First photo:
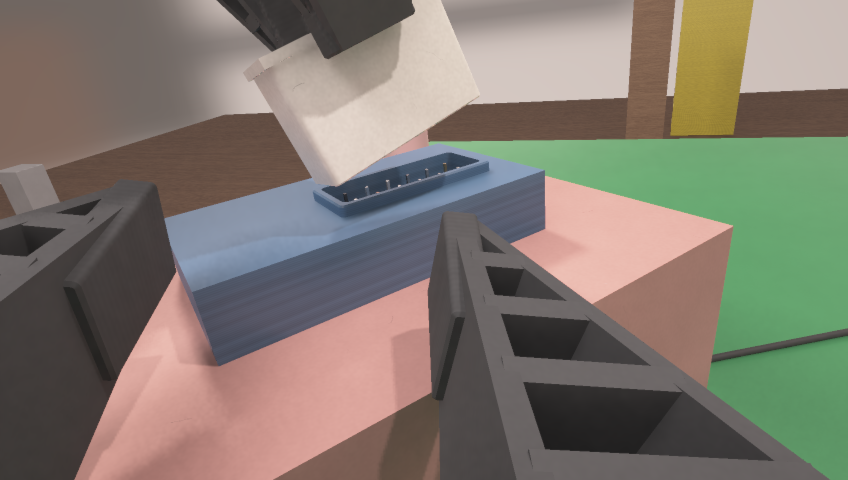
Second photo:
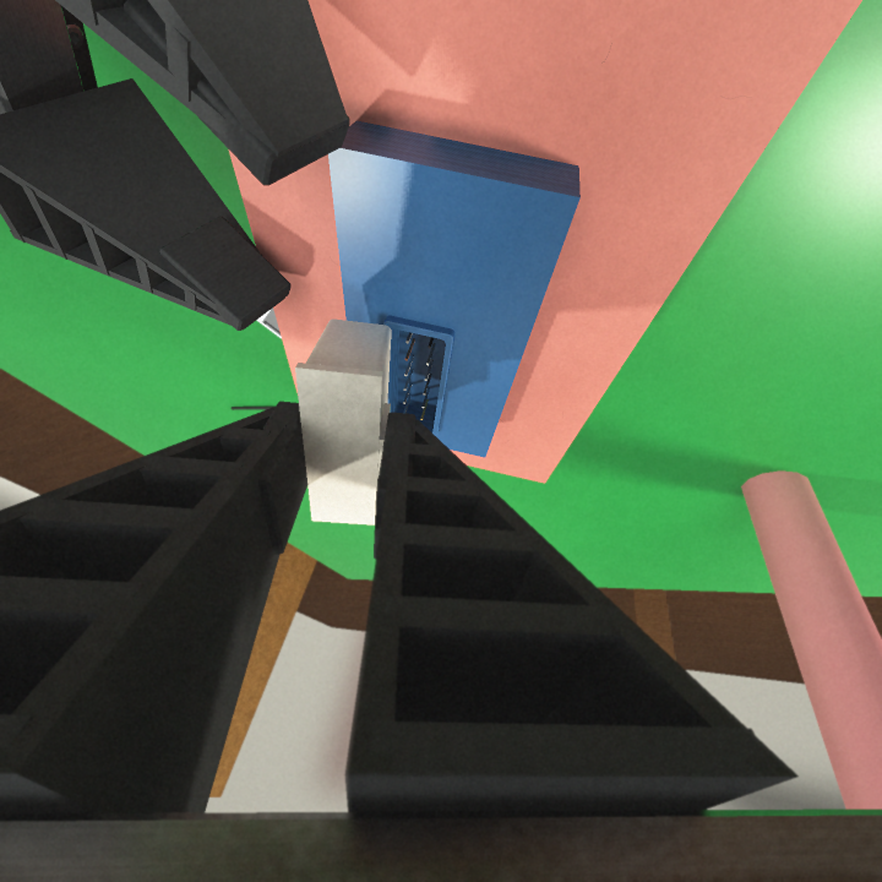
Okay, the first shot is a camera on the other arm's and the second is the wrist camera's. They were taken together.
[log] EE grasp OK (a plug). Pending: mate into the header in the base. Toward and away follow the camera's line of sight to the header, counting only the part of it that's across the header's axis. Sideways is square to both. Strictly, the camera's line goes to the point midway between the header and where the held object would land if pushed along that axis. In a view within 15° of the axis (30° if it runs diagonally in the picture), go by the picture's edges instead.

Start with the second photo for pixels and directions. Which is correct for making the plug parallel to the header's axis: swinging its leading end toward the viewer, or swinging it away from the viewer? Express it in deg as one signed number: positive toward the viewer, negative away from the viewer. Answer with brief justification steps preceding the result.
If it were straight, the plug would be seen about 51° from end-on
It's seen about 33° from end-on
Its back end leans 51 - 33 = 18° toward the viewer, so its leading end points away from the viewer
Answer: 18
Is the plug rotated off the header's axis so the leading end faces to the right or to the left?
Left
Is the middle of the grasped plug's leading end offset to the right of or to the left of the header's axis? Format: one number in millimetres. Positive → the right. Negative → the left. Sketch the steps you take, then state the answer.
Leading end at [359, 394], header at [413, 388]
Gap along the axis ≈ 12.0 mm
Pushed straight in, it lands at [373, 364]
Its miss has a component of 46.3 px to the left
Scale that way ≈ 3.55 px/mm
Offset = 46.3 / 3.55 = 13.0 mm
Answer: -13.0
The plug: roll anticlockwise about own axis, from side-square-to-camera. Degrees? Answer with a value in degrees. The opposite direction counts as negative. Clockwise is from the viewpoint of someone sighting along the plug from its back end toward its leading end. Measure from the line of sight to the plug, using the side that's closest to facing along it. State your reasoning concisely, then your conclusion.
Across its leading end, its midline runs from [331, 391] to [387, 397]
Square to the camera, that would run from [332, 386] to [386, 402]
So it's rolled about 13° anticlockwise
Answer: 13
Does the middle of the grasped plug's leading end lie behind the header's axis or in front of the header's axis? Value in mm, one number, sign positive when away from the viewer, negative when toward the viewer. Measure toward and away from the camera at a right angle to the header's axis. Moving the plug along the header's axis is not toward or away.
-2.9
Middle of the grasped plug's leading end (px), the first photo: [399, 139]
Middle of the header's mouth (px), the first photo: [402, 174]
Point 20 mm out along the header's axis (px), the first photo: [391, 93]
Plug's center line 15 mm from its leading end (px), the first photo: [366, 74]
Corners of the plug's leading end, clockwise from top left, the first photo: [314, 184], [447, 101], [483, 94], [337, 187]
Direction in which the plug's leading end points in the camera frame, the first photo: [0.43, 0.82, 0.37]
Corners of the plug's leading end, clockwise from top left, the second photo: [328, 317], [391, 325], [384, 453], [334, 449]
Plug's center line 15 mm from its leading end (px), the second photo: [350, 428]
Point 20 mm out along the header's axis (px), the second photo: [395, 442]
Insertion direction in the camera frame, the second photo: [0.20, -0.78, 0.59]
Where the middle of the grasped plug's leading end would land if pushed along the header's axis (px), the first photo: [406, 191]
